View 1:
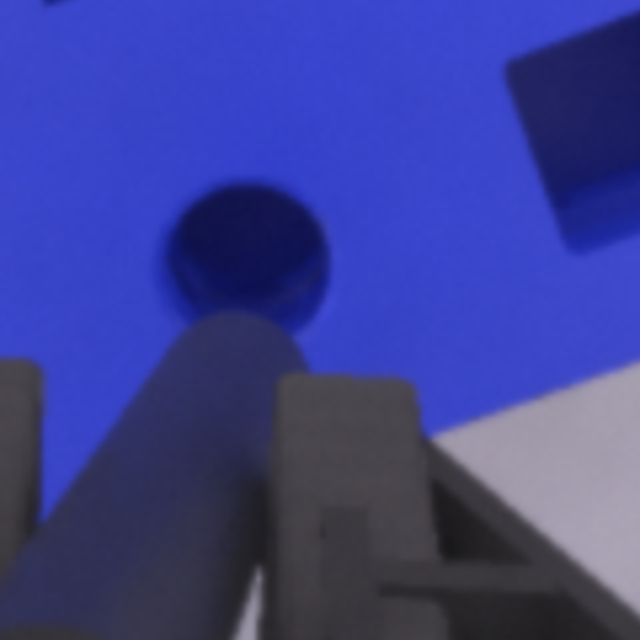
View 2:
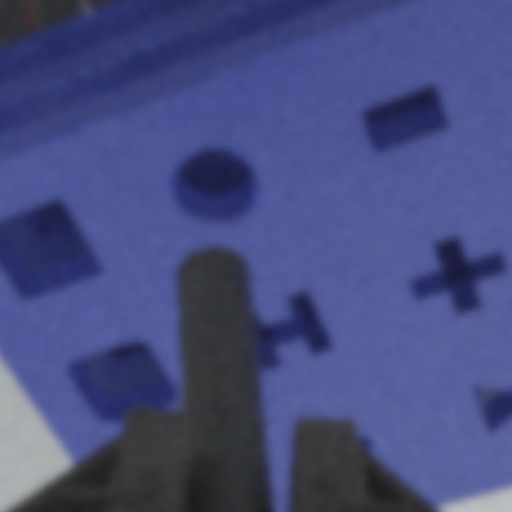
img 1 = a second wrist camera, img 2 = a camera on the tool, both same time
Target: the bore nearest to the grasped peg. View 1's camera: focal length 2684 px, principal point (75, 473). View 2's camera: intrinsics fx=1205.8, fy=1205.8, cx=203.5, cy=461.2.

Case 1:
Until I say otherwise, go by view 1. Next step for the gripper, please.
Tilt the grasped peg's back end 3° right and 4° down in the image, pivoting on its tip. Move the grasped peg 2 mm up in the image. Then push it straight in.
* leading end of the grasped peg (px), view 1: (234, 389)
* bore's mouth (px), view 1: (246, 269)
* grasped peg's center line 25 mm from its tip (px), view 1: (194, 469)
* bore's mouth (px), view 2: (214, 188)
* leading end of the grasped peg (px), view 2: (213, 275)
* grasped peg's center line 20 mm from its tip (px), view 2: (221, 390)
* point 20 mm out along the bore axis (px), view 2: (212, 273)
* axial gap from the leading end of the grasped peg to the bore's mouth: 24 mm
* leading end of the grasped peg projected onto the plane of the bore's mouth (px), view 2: (215, 172)
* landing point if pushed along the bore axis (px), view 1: (243, 305)

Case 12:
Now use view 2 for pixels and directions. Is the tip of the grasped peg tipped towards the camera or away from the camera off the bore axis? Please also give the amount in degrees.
towards, 4°

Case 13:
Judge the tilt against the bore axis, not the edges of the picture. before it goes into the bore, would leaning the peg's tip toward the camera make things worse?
yes

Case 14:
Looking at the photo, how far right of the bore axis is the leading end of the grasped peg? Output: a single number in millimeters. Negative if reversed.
0
